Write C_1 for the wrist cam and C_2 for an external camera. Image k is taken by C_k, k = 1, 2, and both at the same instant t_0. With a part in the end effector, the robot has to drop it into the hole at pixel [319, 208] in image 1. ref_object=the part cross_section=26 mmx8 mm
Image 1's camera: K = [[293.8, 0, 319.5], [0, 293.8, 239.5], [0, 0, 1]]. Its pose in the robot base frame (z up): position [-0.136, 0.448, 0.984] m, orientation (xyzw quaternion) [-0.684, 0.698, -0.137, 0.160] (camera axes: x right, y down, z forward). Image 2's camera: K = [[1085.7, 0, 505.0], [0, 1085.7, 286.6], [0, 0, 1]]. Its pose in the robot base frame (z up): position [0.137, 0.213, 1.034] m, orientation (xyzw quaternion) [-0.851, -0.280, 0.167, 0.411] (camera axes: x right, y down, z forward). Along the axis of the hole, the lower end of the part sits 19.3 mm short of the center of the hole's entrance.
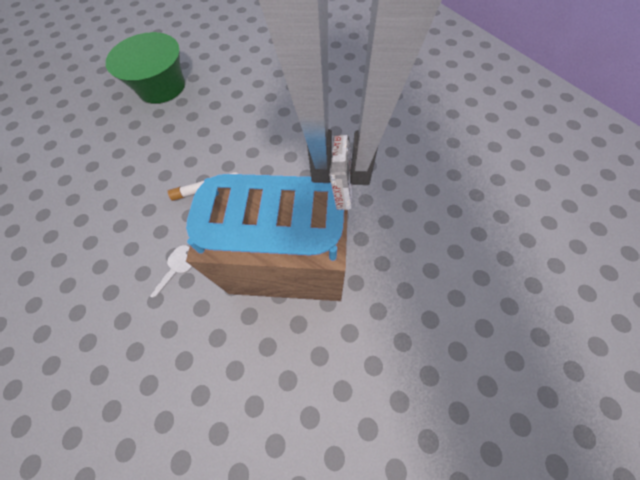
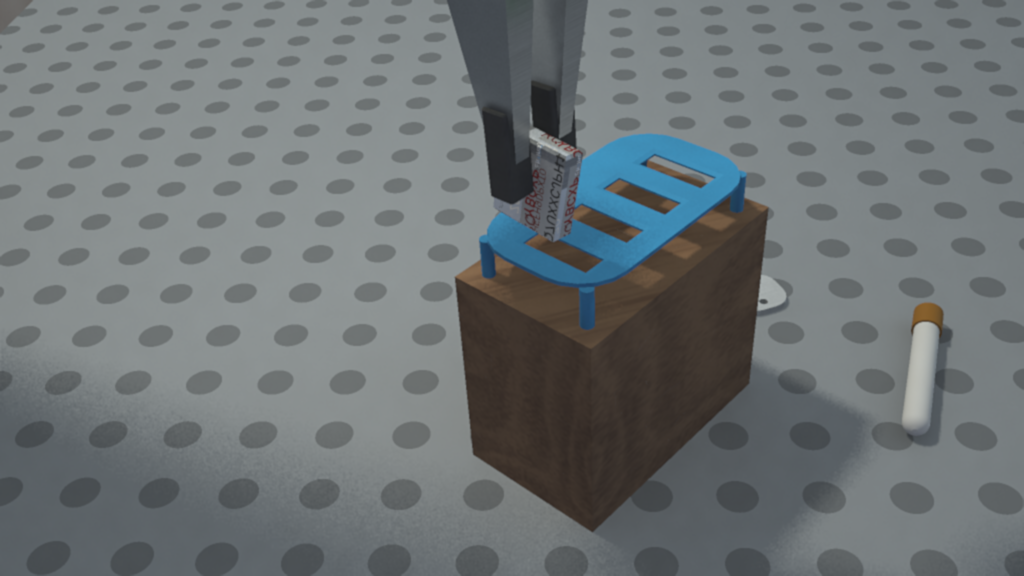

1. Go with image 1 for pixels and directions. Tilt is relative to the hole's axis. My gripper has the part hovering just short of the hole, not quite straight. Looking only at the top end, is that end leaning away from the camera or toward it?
Away from the camera.

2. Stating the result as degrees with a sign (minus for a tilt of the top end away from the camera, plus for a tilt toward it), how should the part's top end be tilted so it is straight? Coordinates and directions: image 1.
+5°

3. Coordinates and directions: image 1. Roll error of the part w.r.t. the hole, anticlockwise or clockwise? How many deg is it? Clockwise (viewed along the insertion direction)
clockwise, 1°
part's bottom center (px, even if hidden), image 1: (345,191)
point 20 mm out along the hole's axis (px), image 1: (318,190)
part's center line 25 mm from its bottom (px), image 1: (340,160)
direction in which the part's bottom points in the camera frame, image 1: [0.17, 0.49, 0.86]
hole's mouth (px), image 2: (562,249)
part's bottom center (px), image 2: (531,222)
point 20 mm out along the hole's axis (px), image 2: (561,198)
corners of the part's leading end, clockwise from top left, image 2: (496,209), (510,203), (566,235), (553,242)
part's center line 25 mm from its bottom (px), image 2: (540,152)
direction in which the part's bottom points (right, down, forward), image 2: [-0.10, 0.82, 0.56]
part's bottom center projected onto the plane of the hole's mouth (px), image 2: (533,271)
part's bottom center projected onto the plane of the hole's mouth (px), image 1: (344,208)

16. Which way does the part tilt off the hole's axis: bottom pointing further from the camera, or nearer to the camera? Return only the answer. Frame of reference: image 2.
nearer
